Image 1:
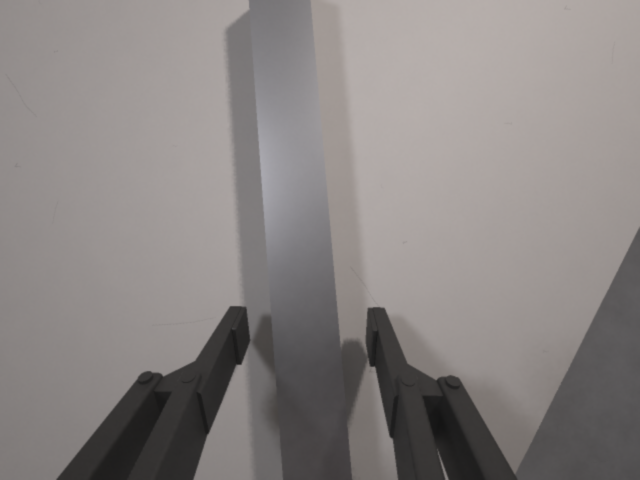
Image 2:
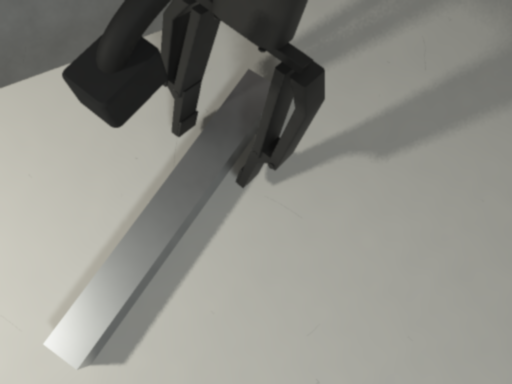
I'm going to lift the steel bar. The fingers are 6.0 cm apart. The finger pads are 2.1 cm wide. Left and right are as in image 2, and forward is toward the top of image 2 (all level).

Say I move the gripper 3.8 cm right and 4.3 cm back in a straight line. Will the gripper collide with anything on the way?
Yes.
